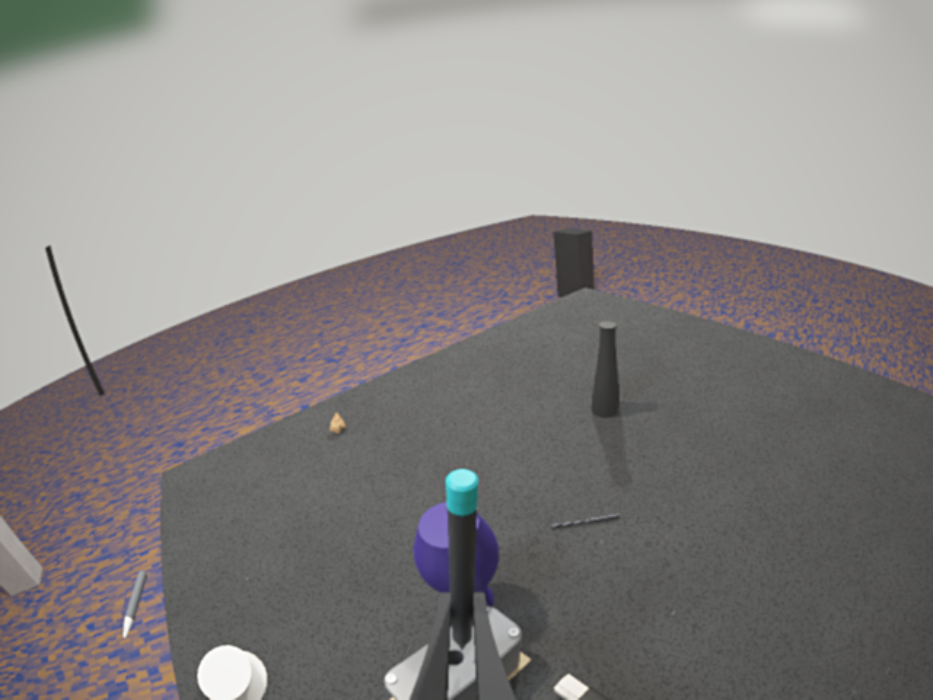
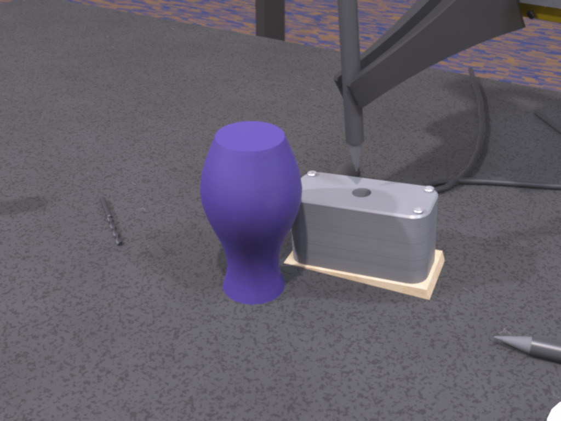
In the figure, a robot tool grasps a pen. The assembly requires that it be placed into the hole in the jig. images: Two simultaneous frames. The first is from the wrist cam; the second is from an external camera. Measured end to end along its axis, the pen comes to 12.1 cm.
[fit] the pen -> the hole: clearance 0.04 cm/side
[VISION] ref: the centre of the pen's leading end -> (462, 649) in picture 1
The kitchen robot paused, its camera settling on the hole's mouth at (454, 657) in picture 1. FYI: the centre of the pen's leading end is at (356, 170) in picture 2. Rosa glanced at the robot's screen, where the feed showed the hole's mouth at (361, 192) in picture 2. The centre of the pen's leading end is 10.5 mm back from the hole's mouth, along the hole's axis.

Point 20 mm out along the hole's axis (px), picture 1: (450, 642)
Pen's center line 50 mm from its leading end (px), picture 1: (462, 602)
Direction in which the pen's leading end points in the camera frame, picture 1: [-0.01, 0.92, 0.40]
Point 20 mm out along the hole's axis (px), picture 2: (361, 158)
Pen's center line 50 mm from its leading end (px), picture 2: (351, 76)
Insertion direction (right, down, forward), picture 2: [0.07, 0.86, 0.50]
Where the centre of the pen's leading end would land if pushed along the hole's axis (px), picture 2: (356, 188)
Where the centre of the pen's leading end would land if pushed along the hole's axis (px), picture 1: (464, 657)
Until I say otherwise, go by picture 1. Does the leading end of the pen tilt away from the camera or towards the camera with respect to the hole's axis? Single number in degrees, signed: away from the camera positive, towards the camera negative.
2
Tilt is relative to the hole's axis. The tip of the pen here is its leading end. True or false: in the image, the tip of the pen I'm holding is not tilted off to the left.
False
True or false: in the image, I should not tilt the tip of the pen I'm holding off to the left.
True
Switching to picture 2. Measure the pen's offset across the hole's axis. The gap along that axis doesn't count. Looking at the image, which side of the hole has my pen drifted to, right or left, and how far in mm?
Left, 2 mm
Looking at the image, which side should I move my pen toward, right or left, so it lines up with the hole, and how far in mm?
Right, 2 mm
